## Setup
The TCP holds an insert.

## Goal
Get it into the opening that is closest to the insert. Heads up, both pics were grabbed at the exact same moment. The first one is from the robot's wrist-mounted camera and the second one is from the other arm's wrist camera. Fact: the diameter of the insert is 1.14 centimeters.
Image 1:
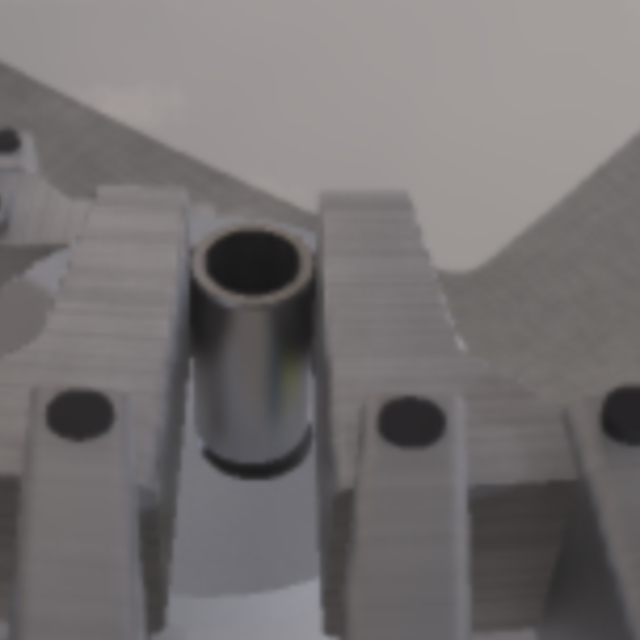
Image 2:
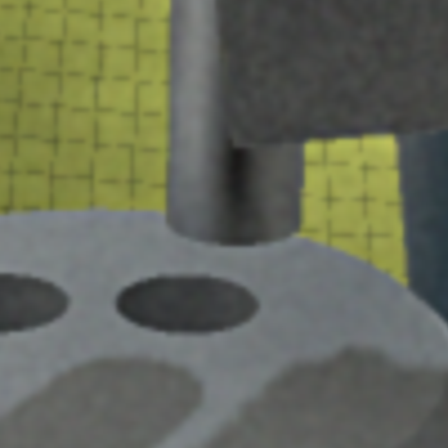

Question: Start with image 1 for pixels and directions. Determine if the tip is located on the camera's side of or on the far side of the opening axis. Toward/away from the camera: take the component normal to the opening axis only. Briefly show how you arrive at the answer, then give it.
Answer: Image 1: tip at [250, 419], opening at [254, 435]
Image 2: tip at [233, 220], opening at [186, 302]
Let g be the gap along the axis, d the offset away from image 1's camera, and s the offset to the right in image 1
s ≈ -0.4 mm
In image 1 it looks 1.7 mm out along the axis: 0.6 g + 0.8 d = 1.7
In image 2 it looks 7.0 mm out along the axis: 0.91 g - 0.03 d + 0.41 s = 7.0
Solving: g = 7.8 mm, d = -3.7 mm
So: Camera's side
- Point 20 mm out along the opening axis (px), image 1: [256, 313]
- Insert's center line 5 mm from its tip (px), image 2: [235, 164]
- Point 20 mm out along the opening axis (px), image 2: [191, 77]
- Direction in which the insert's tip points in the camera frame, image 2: [-0.01, 0.98, 0.19]
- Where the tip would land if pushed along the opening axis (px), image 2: [230, 304]
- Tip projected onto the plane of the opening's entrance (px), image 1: [250, 462]
